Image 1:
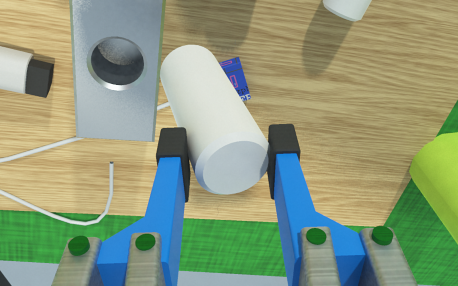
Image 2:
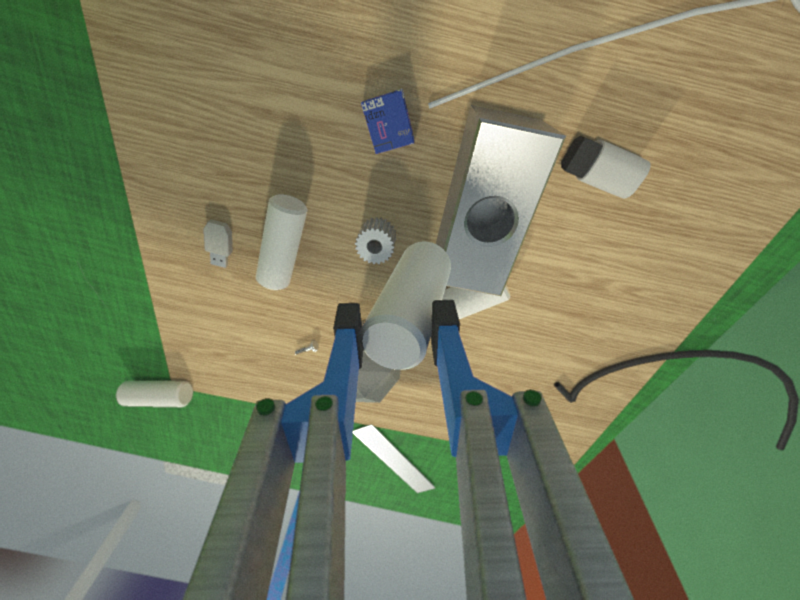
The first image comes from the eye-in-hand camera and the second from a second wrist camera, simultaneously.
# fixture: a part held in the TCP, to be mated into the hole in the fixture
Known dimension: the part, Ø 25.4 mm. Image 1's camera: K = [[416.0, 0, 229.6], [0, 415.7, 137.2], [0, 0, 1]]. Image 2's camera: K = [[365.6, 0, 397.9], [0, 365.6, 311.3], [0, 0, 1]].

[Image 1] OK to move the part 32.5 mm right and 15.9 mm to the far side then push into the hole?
No. That move goes the wrong way. Swing the part's rear end 10.0 degrees left, pivoting on its tip. Move the part 32.5 mm left and 15.9 mm to the far side. Then slide it straight in.

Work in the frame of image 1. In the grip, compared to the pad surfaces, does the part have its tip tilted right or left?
Left
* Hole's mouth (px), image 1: (117, 64)
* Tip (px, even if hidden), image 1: (188, 70)
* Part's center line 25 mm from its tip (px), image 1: (202, 99)
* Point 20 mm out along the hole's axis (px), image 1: (113, 83)
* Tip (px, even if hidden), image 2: (426, 263)
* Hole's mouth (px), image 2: (491, 222)
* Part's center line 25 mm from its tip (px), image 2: (416, 288)
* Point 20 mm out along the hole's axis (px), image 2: (496, 237)
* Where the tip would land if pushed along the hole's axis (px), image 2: (427, 237)
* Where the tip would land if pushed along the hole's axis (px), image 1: (185, 41)
